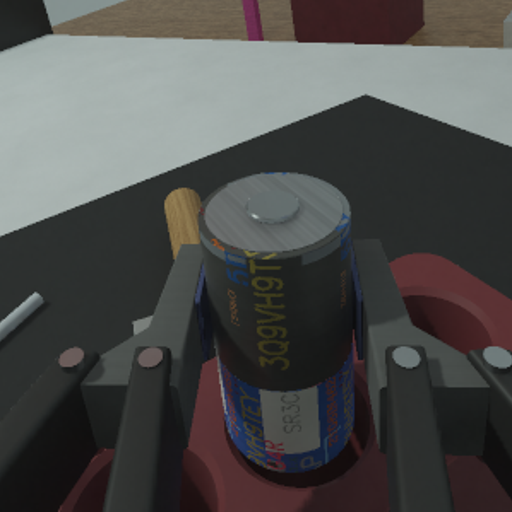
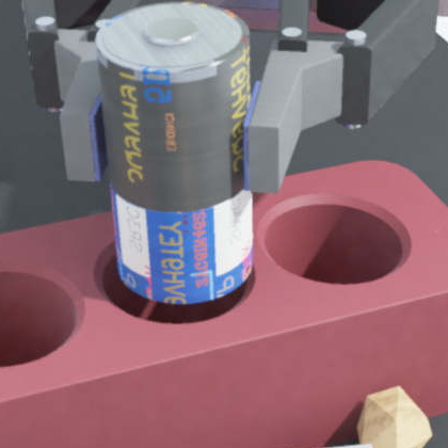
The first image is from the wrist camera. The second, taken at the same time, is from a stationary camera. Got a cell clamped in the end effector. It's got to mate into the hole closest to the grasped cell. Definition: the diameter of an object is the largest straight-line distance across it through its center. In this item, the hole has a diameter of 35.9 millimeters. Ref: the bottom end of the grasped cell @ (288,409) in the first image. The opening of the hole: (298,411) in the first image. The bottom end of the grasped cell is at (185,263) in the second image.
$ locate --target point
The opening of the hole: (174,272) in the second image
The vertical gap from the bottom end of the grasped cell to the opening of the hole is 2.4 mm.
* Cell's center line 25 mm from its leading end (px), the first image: (282,335)
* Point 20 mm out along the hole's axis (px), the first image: (289,354)
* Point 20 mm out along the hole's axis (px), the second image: (176,204)
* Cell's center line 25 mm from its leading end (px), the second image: (180,176)
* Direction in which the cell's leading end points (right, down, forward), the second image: [0.03, 0.78, 0.63]
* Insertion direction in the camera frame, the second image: [-0.04, 0.77, 0.64]
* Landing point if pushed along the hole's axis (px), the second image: (184,271)
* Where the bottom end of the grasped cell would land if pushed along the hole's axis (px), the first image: (290,416)
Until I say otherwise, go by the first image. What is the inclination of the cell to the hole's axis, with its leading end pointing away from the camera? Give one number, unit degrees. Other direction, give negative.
0
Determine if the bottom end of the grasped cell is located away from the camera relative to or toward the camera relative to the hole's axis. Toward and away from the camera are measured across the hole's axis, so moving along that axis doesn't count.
Toward
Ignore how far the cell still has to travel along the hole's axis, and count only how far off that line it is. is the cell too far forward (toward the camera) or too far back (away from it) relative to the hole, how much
too far forward, 0.7 mm
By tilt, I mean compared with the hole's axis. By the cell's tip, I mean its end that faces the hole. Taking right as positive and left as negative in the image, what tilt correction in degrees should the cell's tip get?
4°
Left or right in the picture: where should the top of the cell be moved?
Left
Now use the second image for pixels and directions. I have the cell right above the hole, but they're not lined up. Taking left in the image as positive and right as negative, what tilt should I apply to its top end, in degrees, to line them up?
-4°
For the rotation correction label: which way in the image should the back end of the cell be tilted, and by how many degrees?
Right, 4°
